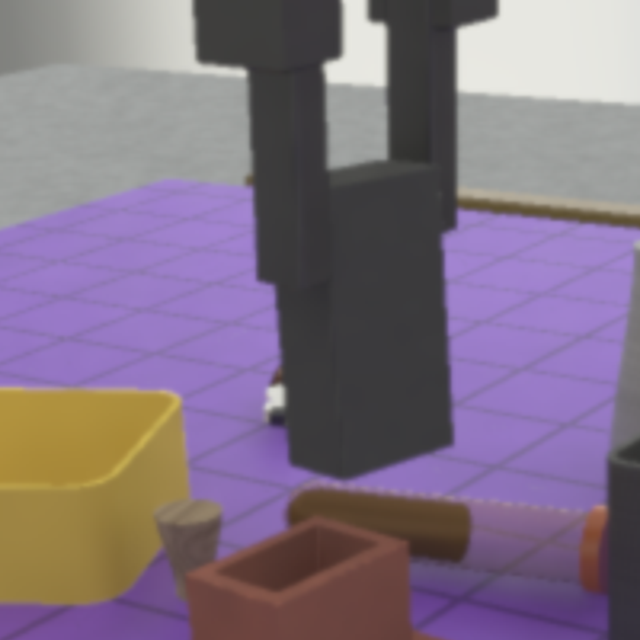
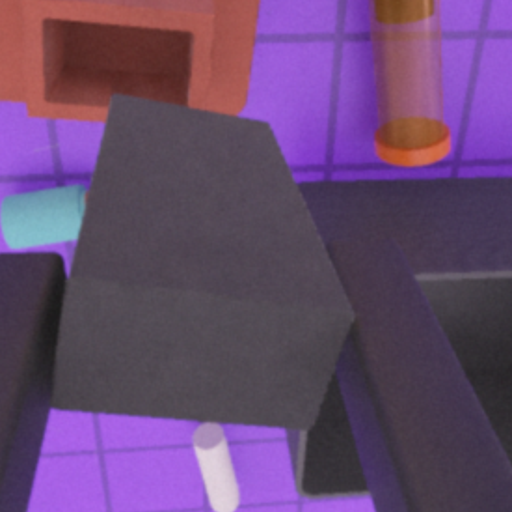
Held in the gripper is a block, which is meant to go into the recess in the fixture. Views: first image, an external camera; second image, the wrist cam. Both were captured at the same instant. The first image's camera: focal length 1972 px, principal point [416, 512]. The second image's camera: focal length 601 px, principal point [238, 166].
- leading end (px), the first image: [372, 455]
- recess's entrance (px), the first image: [297, 557]
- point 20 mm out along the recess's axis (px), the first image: [293, 490]
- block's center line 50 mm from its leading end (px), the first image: [360, 278]
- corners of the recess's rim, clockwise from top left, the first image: [211, 572], [316, 524], [382, 543], [277, 593]
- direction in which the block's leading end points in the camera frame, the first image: [0.06, 0.95, 0.32]
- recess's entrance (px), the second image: [118, 67]
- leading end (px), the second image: [184, 150]
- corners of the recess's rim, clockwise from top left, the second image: [41, 17], [195, 31], [188, 113], [44, 102]
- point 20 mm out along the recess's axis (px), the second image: [111, 92]
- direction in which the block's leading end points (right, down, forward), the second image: [-0.11, -0.42, 0.90]
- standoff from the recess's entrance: 26.6 mm
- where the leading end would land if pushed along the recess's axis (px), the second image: [184, 111]
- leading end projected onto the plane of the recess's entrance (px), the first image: [377, 544]
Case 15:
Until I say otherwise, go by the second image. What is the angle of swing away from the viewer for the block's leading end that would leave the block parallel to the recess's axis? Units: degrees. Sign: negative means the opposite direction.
-3
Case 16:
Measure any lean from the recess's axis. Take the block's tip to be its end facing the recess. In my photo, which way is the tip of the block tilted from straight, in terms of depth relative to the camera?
Away from the camera
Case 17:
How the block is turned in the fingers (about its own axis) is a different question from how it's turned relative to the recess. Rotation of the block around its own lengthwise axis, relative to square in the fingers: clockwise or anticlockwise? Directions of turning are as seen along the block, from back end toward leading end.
clockwise
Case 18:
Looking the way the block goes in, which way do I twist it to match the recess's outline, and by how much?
Counterclockwise, 7°
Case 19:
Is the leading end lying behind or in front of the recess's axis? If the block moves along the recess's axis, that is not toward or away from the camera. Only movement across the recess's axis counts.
behind
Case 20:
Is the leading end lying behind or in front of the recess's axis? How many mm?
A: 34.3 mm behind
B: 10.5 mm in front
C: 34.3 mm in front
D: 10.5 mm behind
D
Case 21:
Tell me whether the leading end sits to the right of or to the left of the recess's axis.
right
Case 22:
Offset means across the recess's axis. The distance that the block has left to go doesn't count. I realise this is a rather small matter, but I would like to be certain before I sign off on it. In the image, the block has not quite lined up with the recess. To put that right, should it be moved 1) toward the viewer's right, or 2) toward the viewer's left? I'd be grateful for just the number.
2
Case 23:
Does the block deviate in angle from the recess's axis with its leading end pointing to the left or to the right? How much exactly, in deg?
left, 1°
